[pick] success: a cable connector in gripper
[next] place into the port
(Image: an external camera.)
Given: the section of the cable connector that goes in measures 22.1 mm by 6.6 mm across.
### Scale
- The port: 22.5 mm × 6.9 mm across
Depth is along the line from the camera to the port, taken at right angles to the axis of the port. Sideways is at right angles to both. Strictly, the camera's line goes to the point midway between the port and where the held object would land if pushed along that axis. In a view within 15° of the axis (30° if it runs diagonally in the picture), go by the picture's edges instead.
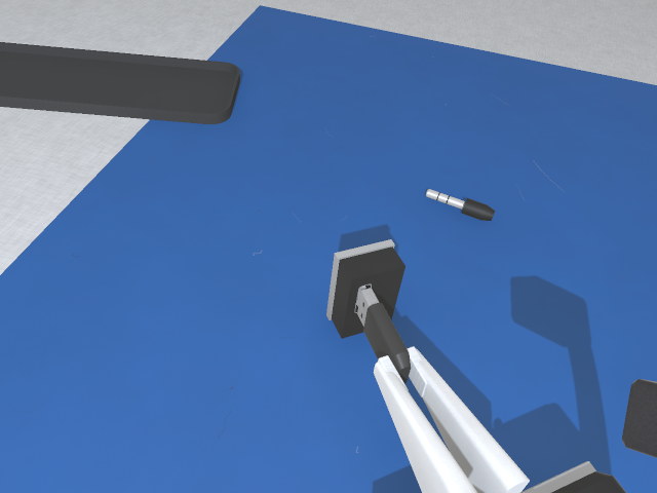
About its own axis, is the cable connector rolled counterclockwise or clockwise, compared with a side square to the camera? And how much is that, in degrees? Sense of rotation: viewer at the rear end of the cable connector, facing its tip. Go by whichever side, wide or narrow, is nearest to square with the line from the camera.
Clockwise, 22°
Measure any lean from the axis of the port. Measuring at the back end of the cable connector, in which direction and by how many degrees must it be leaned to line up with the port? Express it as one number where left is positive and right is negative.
-2°
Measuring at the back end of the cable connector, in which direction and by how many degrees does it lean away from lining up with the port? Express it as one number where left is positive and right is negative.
+2°
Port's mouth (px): (362, 298)
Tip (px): (364, 301)
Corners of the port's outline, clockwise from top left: (359, 287), (371, 284), (365, 309), (354, 312)
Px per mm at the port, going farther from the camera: 1.0
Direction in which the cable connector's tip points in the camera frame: [-0.35, -0.69, 0.64]
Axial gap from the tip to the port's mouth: 2 mm
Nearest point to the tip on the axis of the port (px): (364, 301)
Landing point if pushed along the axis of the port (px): (362, 298)
